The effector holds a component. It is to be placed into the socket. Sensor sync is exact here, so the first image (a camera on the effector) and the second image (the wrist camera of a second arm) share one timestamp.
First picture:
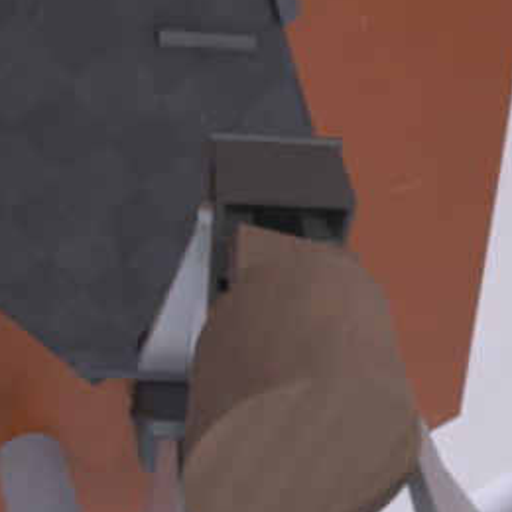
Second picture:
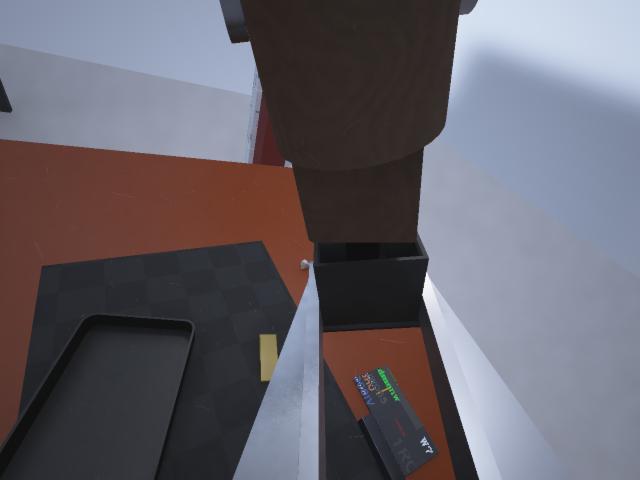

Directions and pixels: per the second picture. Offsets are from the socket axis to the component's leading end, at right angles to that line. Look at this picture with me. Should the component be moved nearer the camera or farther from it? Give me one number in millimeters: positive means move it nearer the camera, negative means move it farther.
-2 mm

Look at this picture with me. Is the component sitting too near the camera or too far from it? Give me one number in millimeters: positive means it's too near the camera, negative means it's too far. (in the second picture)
+2 mm

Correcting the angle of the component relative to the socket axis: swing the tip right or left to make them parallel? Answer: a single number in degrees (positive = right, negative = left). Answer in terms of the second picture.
-2.6

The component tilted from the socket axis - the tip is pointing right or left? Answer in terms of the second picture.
Right

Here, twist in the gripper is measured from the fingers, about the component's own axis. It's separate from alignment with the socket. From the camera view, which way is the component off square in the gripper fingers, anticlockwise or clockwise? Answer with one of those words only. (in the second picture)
clockwise

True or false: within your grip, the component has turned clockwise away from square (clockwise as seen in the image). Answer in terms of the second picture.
True

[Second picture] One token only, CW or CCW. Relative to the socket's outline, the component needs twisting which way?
CCW

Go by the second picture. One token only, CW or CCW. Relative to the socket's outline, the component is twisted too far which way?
CW

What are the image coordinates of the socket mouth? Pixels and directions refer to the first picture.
(277, 261)

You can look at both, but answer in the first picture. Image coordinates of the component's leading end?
(278, 284)

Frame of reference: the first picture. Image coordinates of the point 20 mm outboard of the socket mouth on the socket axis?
(284, 310)

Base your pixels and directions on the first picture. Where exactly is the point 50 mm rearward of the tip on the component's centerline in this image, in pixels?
(290, 438)

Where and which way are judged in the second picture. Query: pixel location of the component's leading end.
(364, 215)

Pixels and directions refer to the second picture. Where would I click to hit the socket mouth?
(363, 229)

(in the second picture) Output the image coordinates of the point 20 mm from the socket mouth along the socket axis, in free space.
(363, 174)

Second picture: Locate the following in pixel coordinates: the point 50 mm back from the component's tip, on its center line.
(351, 14)

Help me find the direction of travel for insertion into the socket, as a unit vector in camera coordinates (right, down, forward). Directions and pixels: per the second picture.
[0.11, 0.77, 0.63]

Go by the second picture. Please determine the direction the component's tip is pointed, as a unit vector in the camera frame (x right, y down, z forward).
[0.15, 0.77, 0.62]

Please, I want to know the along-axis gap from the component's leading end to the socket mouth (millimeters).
7 mm

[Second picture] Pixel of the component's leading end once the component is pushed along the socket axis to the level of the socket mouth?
(364, 233)

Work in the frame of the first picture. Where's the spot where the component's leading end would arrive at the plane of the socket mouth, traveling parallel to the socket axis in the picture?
(276, 268)

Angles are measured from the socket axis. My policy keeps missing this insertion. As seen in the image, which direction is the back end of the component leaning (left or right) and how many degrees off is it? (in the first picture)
Left, 2.4 degrees
